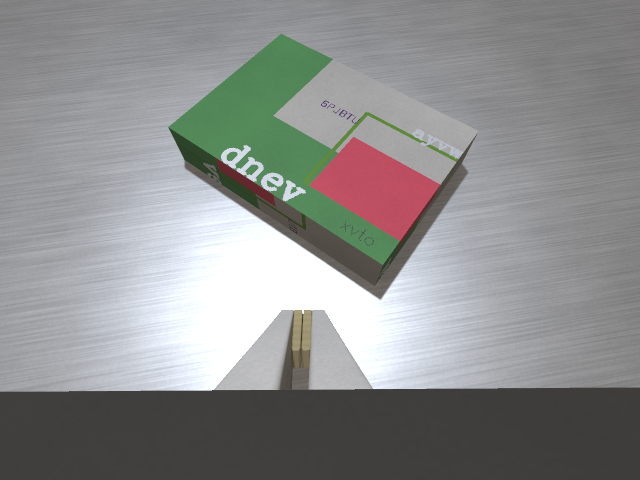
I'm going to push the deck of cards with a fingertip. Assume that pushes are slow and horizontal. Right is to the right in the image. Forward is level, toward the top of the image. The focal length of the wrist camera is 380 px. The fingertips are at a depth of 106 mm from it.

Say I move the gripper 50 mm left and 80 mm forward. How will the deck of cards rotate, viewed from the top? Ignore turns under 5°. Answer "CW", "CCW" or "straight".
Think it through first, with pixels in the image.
The push goes from [303, 318] to [173, 107].
In the image, it goes mostly up.
The center of mass is at [322, 146].
The push's line passes left of the center of mass.
Pushing up, left of the center of mass, turns it clockwise.
Answer: CW
